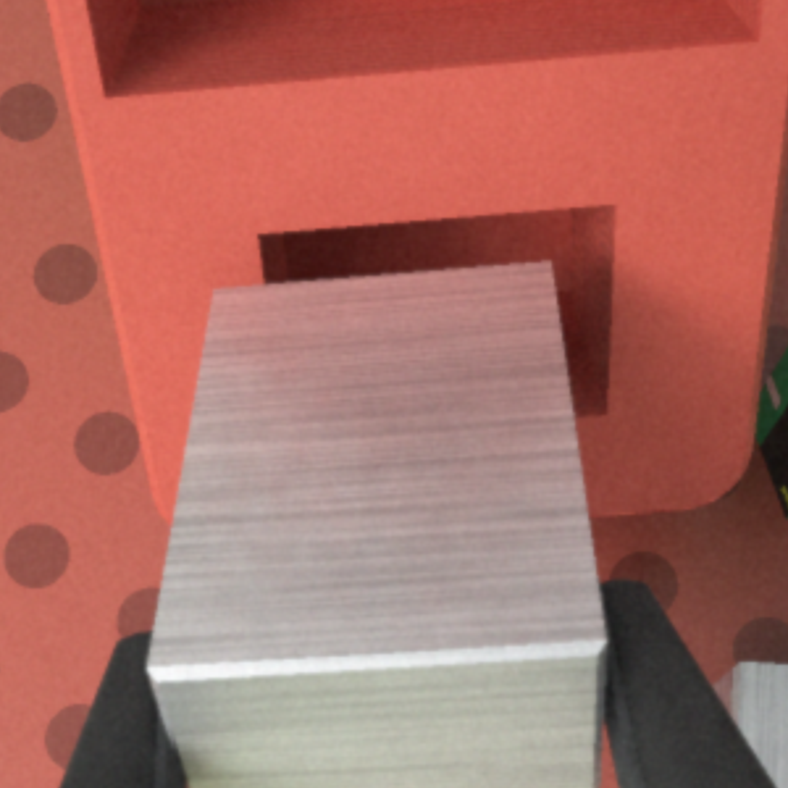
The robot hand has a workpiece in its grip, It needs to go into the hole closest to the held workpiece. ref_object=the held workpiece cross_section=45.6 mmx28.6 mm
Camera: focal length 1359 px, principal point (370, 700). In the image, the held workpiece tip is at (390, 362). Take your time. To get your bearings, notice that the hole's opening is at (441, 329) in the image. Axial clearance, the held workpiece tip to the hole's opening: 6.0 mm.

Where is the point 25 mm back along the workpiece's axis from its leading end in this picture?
(389, 470)
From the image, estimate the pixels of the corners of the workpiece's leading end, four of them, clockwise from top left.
(222, 290), (543, 264), (544, 428), (254, 449)
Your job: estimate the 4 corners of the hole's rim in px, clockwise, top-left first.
(257, 233), (616, 204), (607, 415), (285, 440)
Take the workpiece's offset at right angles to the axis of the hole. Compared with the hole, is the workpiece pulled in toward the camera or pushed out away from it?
Pushed out
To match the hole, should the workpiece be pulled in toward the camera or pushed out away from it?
Pulled in
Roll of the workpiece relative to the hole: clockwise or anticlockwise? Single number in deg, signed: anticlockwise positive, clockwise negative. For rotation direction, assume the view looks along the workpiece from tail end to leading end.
1
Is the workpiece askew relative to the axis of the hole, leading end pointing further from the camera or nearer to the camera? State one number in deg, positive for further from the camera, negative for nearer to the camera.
-6
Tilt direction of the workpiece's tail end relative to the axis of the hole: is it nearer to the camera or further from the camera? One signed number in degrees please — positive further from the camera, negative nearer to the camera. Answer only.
6
